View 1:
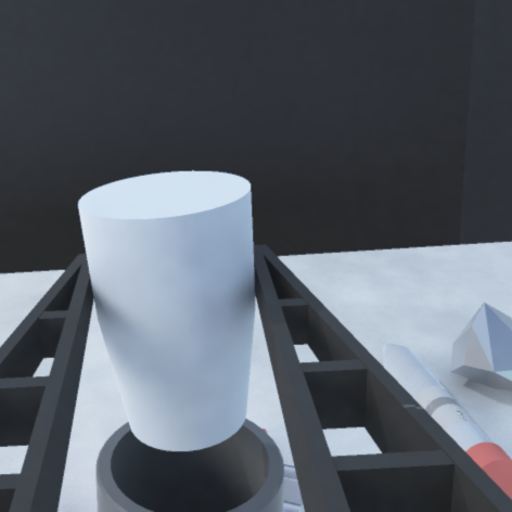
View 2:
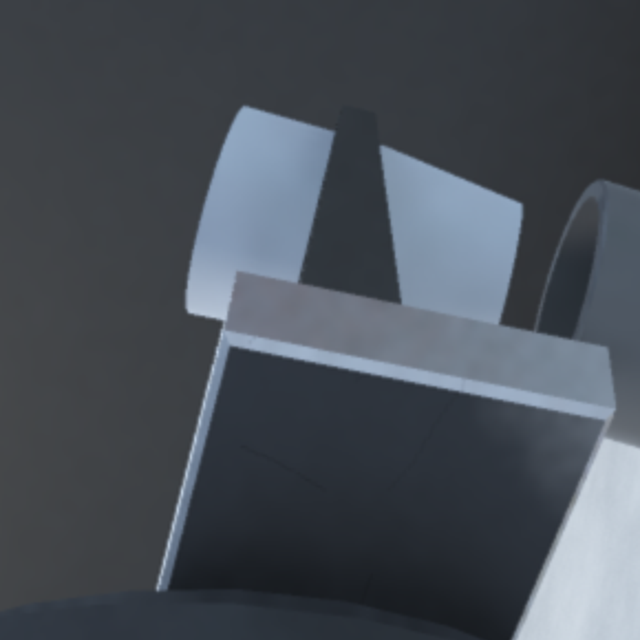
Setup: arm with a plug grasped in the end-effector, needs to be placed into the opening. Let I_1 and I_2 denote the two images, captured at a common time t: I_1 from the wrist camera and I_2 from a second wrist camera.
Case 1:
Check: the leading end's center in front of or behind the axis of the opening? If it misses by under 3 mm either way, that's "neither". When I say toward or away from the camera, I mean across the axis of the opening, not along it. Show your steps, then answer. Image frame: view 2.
View 2: leading end at (504, 277), opening at (564, 294)
View 1: leading end at (188, 414), opening at (189, 458)
Let g be the gap along the axis, d the offset away from view 2's camera, and s the offset downward in view 2
s ≈ 0.1 mm
In view 2 it looks 7.7 mm out along the axis: 0.98 g + 0.19 d = 7.7
In view 1 it looks -0.3 mm across the axis (right is positive): -0.62 d - 0.78 s = -0.3
Solving: g = 7.8 mm, d = 0.4 mm
Final answer: neither

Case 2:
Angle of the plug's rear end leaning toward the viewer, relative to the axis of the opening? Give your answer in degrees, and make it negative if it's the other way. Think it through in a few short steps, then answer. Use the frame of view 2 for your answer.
If it were straight, the plug would be seen about 82° from end-on
It's seen about 86° from end-on
Its rear end leans 86 - 82 = 4° away from the viewer, so its leading end points toward the viewer
Final answer: -4

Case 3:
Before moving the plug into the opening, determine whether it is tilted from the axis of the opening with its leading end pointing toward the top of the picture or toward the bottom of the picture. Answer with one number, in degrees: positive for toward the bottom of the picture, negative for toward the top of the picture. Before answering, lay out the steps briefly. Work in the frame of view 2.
Leading end at (504, 277)
30 mm back along its center line: (269, 220)
If it were straight, that would be at (272, 206)
The difference has a component of 14.4 px toward the bottom of the picture
At about 8.27 px/mm, that's 14.4 / 8.27 = 1.7 mm
Its rear end leans asin(1.7 / 30) = 3° that way, so its leading end points toward the top of the picture
Final answer: -3

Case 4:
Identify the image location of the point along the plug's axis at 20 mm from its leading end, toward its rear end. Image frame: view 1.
(175, 295)

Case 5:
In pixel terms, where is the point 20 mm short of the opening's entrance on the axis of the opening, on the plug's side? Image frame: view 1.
(189, 343)

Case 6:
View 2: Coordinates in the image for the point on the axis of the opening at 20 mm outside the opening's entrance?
(411, 248)

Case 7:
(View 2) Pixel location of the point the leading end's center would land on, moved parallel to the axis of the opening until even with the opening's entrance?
(563, 295)

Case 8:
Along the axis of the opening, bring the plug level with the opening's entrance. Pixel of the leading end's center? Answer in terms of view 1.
(188, 458)

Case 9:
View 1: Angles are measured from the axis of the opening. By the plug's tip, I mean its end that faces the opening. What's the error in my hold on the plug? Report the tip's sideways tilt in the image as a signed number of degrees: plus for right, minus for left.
5°

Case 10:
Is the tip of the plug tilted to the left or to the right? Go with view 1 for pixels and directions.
The tip is tilted to the right.
